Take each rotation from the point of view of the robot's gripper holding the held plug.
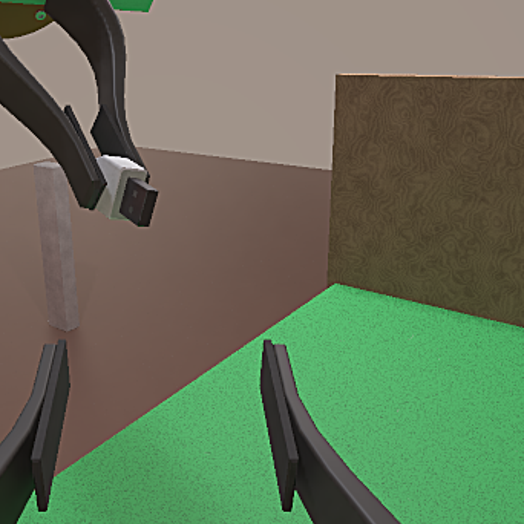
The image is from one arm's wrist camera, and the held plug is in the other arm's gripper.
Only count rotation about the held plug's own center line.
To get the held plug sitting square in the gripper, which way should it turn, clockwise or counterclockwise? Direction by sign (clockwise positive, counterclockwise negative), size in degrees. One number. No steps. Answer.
10

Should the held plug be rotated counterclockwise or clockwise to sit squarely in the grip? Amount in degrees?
10° clockwise
